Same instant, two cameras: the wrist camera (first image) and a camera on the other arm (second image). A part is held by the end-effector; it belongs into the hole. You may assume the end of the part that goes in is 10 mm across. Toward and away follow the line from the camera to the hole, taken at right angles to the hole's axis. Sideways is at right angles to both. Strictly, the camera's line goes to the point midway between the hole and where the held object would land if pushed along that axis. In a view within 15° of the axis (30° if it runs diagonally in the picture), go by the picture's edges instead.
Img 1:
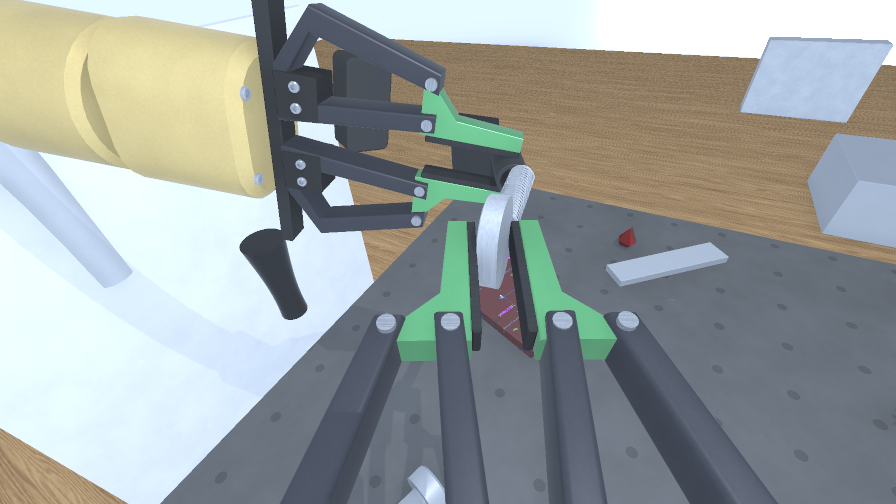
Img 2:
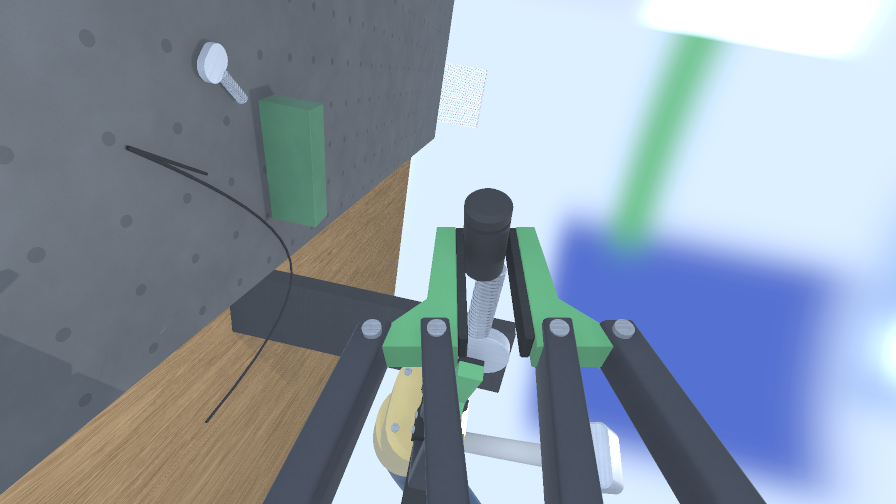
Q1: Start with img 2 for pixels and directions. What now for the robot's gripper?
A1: Swing the part's rear end 6 degrees right and 18 degrees away from the camera, pivoting on its leading end. Shift the part 3.5 mm left and 2.6 mm toward the camera. Then push it straight in.
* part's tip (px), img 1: (521, 176)
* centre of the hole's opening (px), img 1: (513, 180)
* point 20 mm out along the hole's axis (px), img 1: (520, 203)
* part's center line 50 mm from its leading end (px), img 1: (489, 257)
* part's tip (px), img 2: (493, 266)
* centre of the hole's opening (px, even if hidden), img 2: (483, 265)
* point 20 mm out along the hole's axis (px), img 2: (480, 295)
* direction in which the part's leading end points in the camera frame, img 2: [0.13, -0.81, -0.58]
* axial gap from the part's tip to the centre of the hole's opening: 3.5 mm
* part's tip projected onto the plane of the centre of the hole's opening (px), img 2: (494, 260)
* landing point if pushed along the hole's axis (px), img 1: (520, 172)

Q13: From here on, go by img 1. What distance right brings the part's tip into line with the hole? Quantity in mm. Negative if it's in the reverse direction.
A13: -3.7

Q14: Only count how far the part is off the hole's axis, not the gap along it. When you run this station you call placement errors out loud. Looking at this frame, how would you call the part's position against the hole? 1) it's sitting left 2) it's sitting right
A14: 2
